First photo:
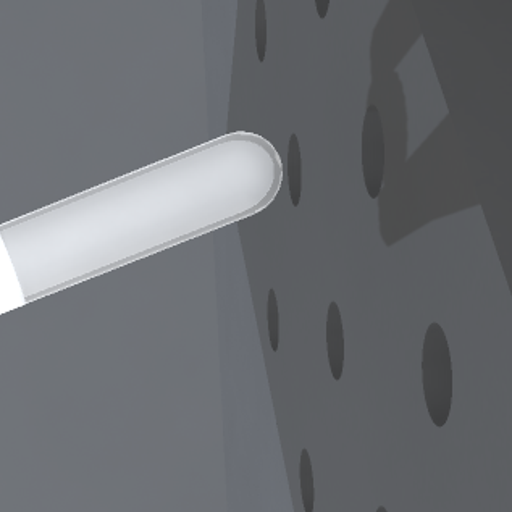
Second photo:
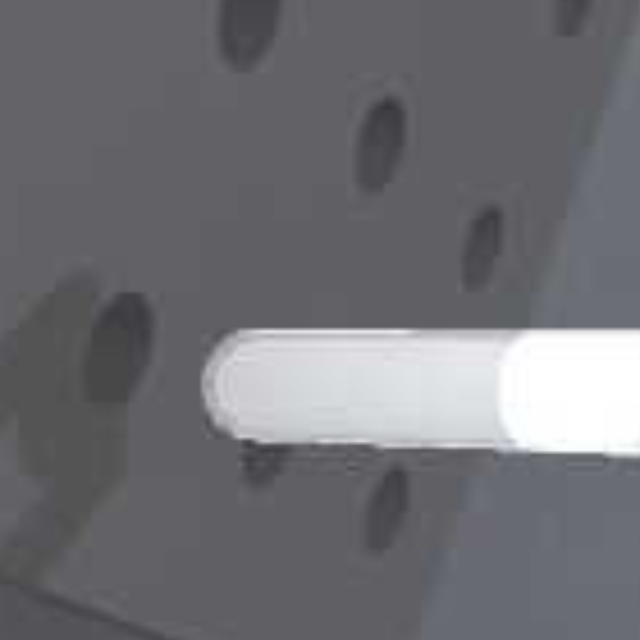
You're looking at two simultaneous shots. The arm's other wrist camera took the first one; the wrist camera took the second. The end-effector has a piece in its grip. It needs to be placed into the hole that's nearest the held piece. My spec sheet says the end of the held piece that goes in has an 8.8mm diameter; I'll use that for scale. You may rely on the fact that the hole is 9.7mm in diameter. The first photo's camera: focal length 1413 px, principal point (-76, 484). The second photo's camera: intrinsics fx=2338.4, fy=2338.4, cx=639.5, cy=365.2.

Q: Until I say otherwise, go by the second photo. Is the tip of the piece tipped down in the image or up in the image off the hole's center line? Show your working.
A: Tip at (217, 383)
30 mm back along its center line: (533, 390)
If it were straight, that would be at (554, 483)
The difference has a component of 81.9 px up in the image
At about 13.42 px/mm, that's 81.9 / 13.42 = 6.1 mm
Its tail end leans asin(6.1 / 30) = 12° that way, so its tip points down in the image
So: down
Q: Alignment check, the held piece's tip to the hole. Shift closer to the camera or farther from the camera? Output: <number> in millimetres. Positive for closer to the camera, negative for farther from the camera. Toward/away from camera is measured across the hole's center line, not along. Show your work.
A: The second photo: tip at (217, 383), hole at (119, 349)
The first photo: tip at (278, 159), hole at (372, 151)
Let g be the gap along the axis, d the offset away from the second photo's camera, and s the offset downward in the second photo
s ≈ 0.5 mm
In the second photo it looks 8.1 mm out along the axis: 0.85 g + 0.52 d = 8.1
In the first photo it looks -0.1 mm across the axis (down is positive): -0.57 d - 0.82 s = -0.1
Solving: g = 9.9 mm, d = -0.5 mm
So: -0.5
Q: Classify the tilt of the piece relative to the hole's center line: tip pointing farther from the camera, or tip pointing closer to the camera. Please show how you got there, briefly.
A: If it were straight, the piece would be seen about 61° from end-on
It's seen about 50° from end-on
Its tail end leans 61 - 50 = 11° closer to the camera, so its tip points farther from the camera
So: farther
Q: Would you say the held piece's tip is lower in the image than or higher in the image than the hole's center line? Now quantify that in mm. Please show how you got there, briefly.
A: Tip at (217, 383), hole at (119, 349)
Gap along the axis ≈ 9.8 mm
Pushed straight in, it lands at (114, 353)
Its miss has a component of 5.7 px down in the image
Scale that way ≈ 12.31 px/mm
Offset = 5.7 / 12.31 = 0.5 mm
So: 0.5 mm lower
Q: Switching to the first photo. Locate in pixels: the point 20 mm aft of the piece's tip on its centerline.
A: (98, 230)
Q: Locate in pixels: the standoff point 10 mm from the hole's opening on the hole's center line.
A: (275, 160)
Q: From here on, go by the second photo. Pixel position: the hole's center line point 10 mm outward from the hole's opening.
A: (223, 379)
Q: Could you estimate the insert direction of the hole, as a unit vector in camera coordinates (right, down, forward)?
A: [-0.91, -0.25, 0.33]
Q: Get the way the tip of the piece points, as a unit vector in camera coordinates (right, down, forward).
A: [-0.87, -0.01, 0.50]
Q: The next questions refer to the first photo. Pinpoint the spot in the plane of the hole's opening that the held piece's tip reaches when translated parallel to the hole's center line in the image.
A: (374, 150)
